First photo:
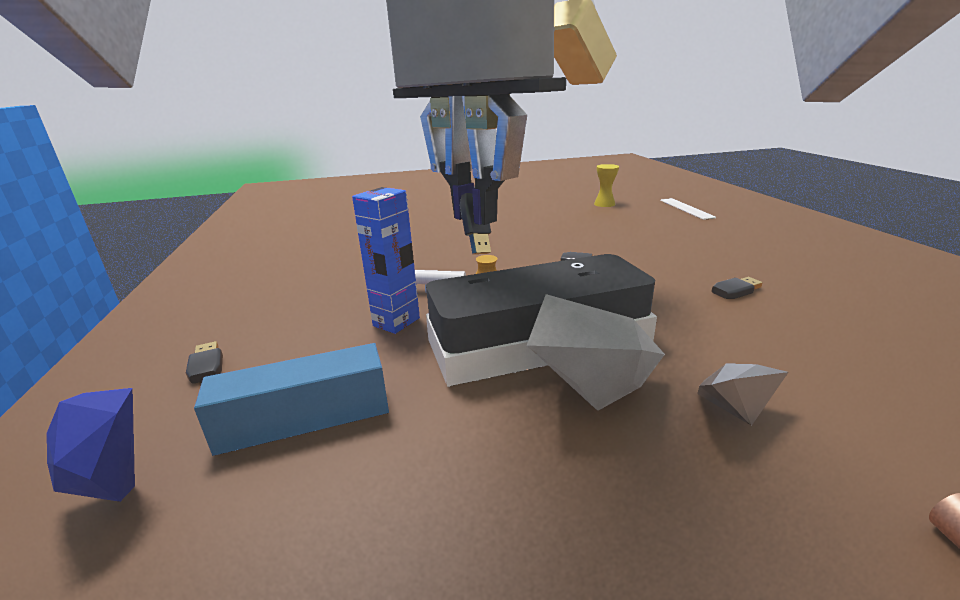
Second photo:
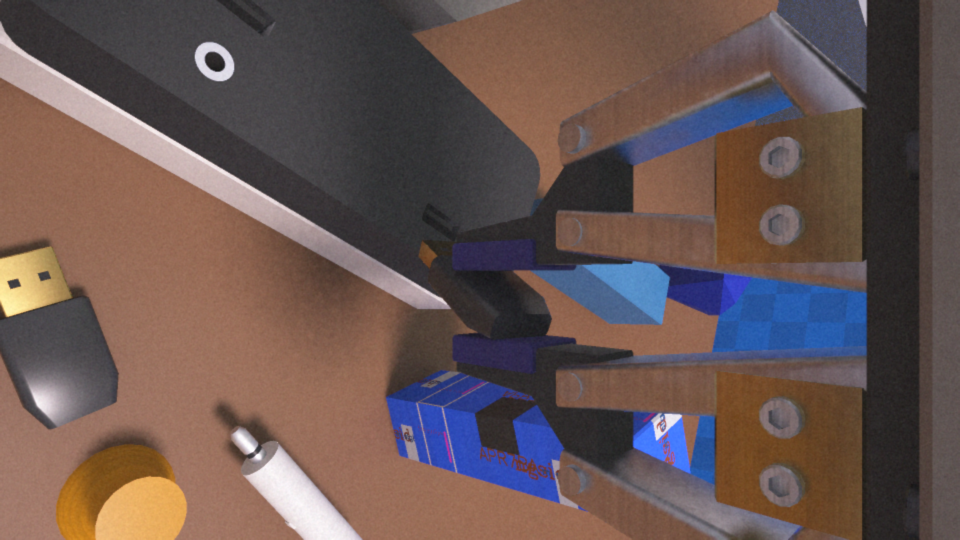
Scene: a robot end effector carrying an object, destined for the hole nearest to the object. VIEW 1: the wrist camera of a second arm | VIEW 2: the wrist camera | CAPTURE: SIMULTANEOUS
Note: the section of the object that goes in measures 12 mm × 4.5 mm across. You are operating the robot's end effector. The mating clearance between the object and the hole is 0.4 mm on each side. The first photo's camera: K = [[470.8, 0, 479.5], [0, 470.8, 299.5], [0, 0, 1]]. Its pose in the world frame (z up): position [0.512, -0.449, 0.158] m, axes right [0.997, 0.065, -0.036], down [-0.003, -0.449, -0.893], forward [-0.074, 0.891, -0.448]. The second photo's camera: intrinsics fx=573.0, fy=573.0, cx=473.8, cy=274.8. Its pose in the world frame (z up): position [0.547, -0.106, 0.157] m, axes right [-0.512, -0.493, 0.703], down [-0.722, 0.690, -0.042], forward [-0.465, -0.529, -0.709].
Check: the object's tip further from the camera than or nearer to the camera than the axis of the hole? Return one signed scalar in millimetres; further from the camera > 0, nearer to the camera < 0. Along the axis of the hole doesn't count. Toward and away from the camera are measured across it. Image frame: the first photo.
13.4
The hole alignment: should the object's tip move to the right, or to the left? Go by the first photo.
left
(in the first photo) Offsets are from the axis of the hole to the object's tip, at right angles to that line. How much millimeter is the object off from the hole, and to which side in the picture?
2.4 mm to the right
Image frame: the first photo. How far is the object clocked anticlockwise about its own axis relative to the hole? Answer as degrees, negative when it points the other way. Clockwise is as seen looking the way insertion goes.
27
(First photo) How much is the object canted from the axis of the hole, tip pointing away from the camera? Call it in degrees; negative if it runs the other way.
-31
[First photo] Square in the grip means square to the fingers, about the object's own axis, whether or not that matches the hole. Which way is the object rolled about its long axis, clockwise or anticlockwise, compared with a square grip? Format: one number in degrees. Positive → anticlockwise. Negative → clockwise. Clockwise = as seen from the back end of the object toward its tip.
-2
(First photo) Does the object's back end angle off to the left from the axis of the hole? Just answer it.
yes
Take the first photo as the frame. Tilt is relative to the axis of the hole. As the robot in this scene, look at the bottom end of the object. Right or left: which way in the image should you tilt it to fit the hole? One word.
left
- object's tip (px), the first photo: (481, 253)
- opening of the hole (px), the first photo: (479, 280)
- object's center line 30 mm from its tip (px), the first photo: (473, 205)
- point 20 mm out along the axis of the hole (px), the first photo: (477, 249)
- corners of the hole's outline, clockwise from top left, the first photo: (467, 280), (487, 277), (490, 280), (469, 284)
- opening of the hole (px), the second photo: (441, 222)
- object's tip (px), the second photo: (442, 249)
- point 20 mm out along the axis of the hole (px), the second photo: (495, 213)
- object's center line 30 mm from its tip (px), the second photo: (503, 309)
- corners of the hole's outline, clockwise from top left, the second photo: (427, 202), (459, 225), (454, 242), (421, 219)
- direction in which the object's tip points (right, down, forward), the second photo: [-0.45, -0.43, 0.78]
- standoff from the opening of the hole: 12.3 mm
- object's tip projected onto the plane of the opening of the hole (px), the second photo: (410, 252)
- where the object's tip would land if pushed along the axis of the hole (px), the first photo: (482, 271)
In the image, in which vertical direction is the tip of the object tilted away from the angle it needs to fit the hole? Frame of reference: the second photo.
Up
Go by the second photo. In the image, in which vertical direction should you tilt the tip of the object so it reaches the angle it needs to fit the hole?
Down
